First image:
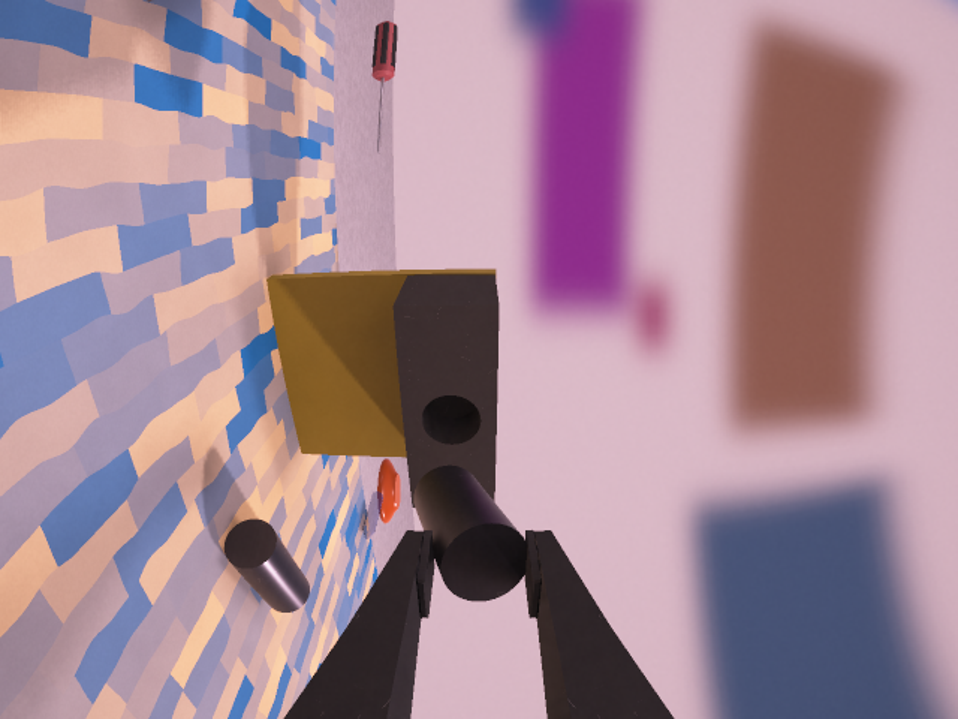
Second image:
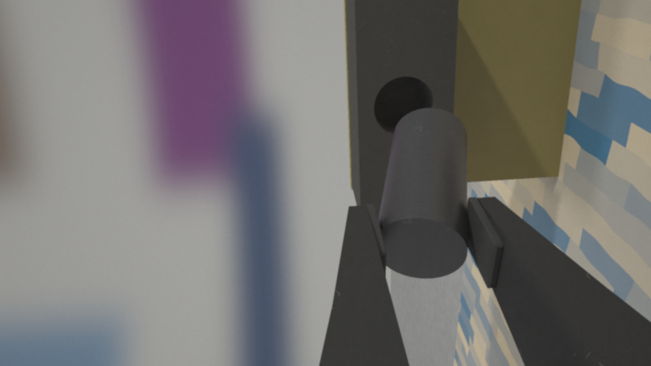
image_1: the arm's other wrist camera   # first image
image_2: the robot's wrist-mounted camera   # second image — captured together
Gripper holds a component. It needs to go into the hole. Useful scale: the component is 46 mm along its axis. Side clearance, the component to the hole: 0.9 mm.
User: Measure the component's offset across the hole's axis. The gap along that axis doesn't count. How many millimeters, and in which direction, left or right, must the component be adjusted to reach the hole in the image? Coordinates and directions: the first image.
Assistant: 0.7 mm, left
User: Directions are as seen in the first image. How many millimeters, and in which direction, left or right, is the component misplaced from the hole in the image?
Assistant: 0.7 mm, right
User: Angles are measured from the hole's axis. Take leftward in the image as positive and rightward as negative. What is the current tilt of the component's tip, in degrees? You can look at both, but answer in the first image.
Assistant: 13.2°
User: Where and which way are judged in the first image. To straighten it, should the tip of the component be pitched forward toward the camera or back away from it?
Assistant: The tip should be pitched forward toward the camera.
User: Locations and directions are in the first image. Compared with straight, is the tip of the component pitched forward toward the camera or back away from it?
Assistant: The tip is pitched back away from the camera.
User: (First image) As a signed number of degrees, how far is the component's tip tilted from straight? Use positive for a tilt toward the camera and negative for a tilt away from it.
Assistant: -22.3°
